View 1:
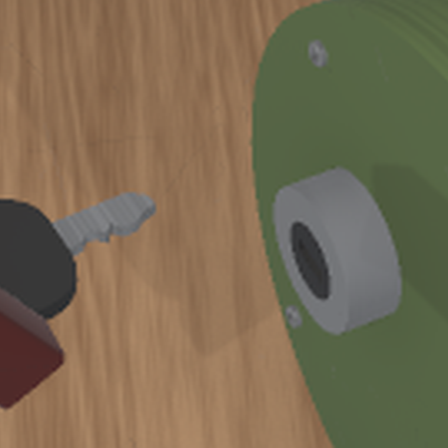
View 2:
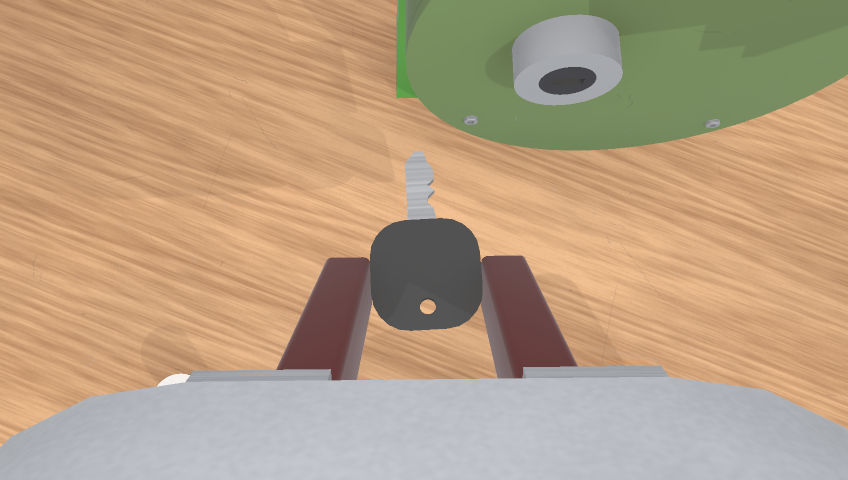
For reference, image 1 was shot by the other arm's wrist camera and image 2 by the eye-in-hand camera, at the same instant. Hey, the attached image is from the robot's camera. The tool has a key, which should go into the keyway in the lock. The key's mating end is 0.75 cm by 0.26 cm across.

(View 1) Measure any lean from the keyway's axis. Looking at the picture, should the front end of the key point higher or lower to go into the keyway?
lower

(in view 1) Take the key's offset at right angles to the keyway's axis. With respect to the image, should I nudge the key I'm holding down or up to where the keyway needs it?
down

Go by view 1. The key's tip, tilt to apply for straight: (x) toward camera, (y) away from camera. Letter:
x

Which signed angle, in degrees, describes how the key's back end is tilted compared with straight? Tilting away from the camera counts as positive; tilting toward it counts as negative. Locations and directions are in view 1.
-2°

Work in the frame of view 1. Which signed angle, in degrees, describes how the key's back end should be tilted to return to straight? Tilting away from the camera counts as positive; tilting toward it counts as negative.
+2°

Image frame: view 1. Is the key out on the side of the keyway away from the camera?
Yes
